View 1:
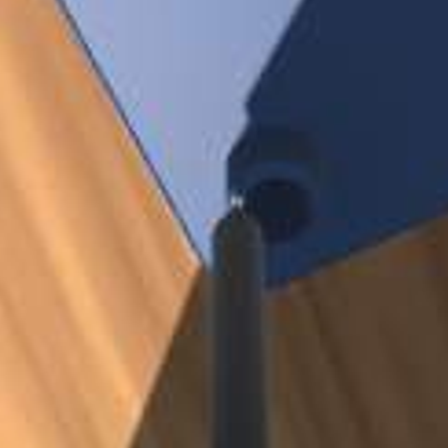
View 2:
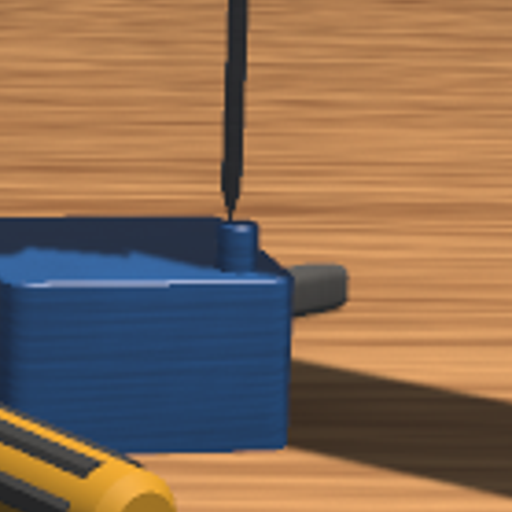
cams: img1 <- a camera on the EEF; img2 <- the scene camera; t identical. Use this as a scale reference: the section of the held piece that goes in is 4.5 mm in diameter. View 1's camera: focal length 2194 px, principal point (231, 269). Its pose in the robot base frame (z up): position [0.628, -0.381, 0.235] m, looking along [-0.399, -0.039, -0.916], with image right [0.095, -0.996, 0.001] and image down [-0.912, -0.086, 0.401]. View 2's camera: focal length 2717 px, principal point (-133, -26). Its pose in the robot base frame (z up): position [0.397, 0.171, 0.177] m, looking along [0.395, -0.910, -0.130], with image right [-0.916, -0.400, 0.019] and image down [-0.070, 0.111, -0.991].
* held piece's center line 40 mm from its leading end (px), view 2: (237, 35)
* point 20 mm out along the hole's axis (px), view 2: (240, 132)
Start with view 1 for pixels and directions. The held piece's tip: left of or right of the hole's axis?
left
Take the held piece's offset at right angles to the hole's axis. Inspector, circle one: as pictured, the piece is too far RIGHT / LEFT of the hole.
Left
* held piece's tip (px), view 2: (230, 218)
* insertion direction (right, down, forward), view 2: [-0.02, 0.99, 0.13]
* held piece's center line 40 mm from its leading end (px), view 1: (238, 408)
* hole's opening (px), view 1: (277, 211)
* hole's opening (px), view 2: (237, 222)
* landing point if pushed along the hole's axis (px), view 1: (236, 201)
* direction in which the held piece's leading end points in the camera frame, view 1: [0.00, -0.40, 0.92]
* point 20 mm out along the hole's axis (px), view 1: (282, 300)
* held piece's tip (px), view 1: (236, 208)
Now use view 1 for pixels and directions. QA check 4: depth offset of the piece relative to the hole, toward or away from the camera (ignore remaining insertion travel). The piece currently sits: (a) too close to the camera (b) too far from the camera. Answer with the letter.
a
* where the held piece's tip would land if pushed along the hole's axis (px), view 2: (229, 226)
